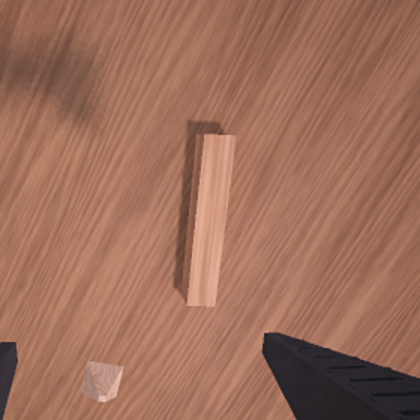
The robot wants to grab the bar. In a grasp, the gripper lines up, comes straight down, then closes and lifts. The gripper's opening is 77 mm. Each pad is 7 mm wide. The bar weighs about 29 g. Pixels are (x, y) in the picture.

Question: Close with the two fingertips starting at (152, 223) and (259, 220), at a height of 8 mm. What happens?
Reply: It's held firmly, and lifts cleanly.
